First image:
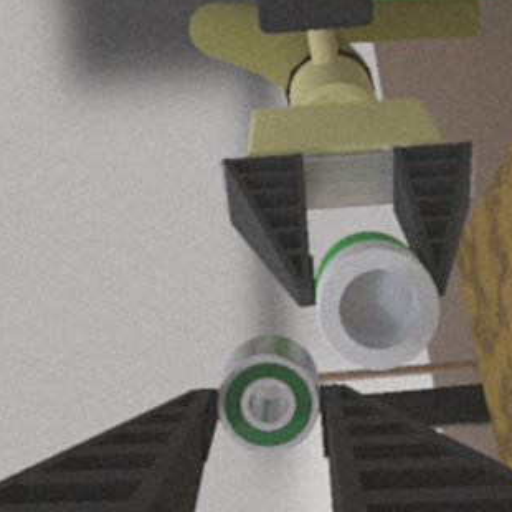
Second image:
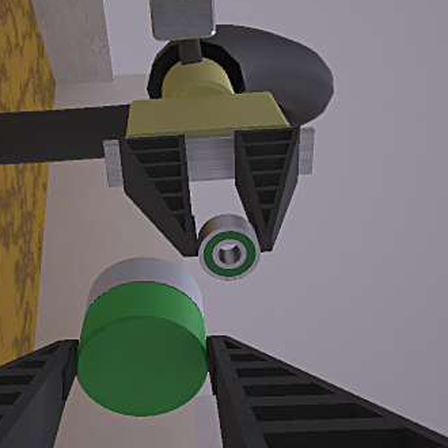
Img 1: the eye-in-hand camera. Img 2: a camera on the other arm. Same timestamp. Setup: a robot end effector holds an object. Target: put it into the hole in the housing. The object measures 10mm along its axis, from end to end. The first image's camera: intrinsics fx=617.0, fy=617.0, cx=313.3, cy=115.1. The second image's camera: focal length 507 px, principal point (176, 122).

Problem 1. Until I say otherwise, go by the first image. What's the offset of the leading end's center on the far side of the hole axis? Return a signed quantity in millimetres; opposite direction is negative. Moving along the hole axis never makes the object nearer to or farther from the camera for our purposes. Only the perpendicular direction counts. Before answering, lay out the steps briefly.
The first image: leading end at (270, 381), hole at (378, 309)
The second image: leading end at (229, 254), hole at (145, 303)
Let g be the gap along the axis, d the offset away from the first image's camera, and s the offset to the right in the first image
s ≈ -28.8 mm
In the first image it looks 6.0 mm out along the axis: 0.34 g + 0.91 d + 0.22 s = 6.0
In the second image it looks 17.1 mm out along the axis: 0.66 g - 0.75 d - 0.01 s = 17.1
Solving: g = 28.7 mm, d = 2.8 mm
So: 2.8
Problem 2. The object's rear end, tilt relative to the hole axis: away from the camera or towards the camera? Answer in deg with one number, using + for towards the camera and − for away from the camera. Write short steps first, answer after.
If it were straight, the object would be seen about 25° from end-on
It's seen about 28° from end-on
Its rear end leans 28 - 25 = 3° away from the camera, so its leading end points towards the camera
So: -3
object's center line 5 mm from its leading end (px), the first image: (269, 393)
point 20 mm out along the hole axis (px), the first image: (389, 337)
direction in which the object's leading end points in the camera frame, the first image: [-0.02, -0.08, 1.00]
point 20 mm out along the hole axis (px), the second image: (147, 261)
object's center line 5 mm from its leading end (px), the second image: (228, 246)
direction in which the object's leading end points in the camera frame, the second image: [0.02, 0.31, -0.95]
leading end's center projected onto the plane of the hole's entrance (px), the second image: (241, 312)
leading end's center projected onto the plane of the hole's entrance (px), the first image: (275, 333)
